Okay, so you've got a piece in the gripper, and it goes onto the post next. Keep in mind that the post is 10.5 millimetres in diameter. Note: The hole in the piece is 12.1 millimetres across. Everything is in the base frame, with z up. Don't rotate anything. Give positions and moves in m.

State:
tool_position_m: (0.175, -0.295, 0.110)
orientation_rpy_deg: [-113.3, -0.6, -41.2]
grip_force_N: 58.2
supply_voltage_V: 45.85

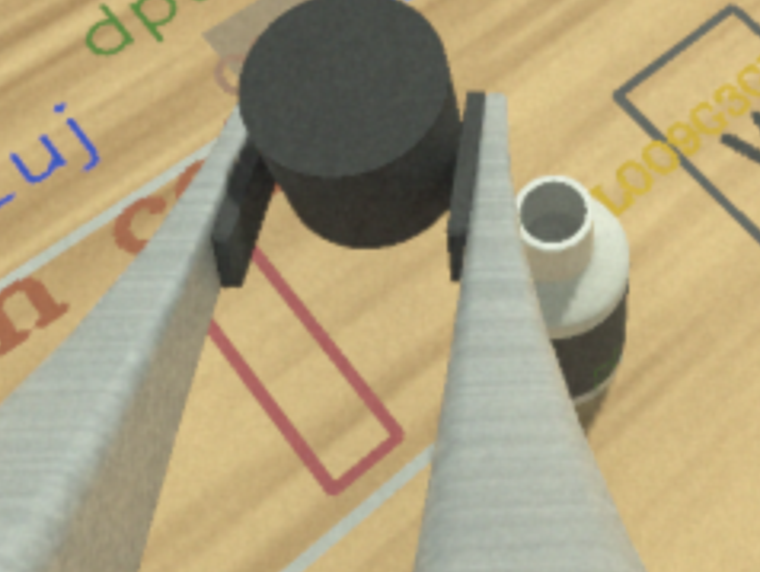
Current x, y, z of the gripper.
(0.175, -0.295, 0.110)
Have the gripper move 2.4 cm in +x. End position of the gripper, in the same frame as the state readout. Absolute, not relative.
(0.199, -0.295, 0.110)
